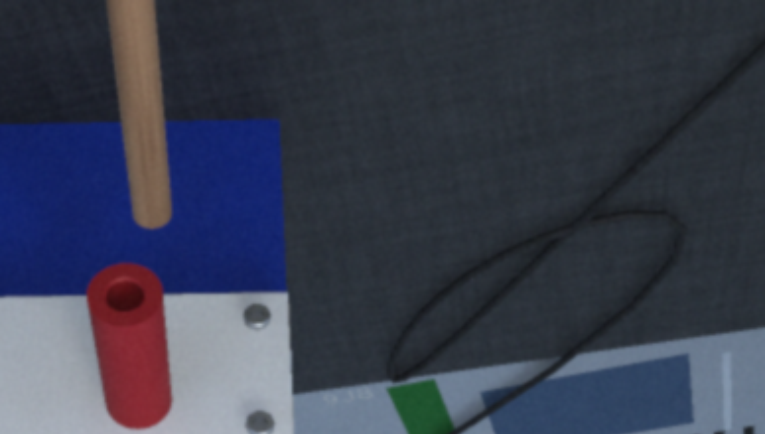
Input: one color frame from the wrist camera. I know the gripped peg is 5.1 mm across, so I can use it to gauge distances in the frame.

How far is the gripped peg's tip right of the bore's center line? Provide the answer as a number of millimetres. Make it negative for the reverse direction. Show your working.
Tip at (152, 212), bore at (124, 294)
Gap along the axis ≈ 20.1 mm
Pushed straight in, it lands at (160, 302)
Its miss has a component of 34.7 px right
Scale that way ≈ 6.89 px/mm
Offset = 34.7 / 6.89 = 5.0 mm
Answer: 5.0

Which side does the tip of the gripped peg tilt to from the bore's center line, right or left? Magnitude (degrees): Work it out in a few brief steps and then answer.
Tip at (152, 212)
30 mm back along its center line: (133, 35)
If it were straight, that would be at (136, 37)
The difference has a component of 2.4 px left
At about 9.1 px/mm, that's 2.4 / 9.1 = 0.3 mm
Its rear end leans asin(0.3 / 30) = 1° that way, so its tip points right
Answer: Right, 1°

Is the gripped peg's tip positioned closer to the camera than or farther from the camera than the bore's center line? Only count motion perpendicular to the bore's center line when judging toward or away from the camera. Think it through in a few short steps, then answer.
Tip at (152, 212), bore at (124, 294)
Gap along the axis ≈ 20.1 mm
Pushed straight in, it lands at (160, 302)
Its miss has a component of 11.6 px closer to the camera
Scale that way ≈ 5.67 px/mm
Offset = 11.6 / 5.67 = 2.0 mm
Answer: Closer

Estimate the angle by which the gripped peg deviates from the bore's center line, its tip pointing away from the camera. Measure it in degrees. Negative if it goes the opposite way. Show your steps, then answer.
If it were straight, the gripped peg would be seen about 39° from end-on
It's seen about 40° from end-on
Its rear end leans 40 - 39 = 1° farther from the camera, so its tip points closer to the camera
Answer: -1

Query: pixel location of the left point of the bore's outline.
(106, 296)

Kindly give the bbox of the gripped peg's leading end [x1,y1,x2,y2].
[133, 197, 171, 228]

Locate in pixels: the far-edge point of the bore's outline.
(123, 279)

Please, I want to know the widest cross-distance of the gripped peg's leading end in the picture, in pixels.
39 px

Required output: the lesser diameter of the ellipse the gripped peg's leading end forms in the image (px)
31 px

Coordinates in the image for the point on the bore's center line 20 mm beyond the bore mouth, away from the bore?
(112, 205)

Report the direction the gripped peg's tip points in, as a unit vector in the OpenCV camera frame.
[0.03, 0.47, 0.88]

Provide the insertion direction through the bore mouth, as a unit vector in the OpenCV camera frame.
[0.02, 0.46, 0.89]

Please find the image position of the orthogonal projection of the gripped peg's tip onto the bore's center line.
(112, 204)

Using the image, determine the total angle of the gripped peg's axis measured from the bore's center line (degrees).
1°
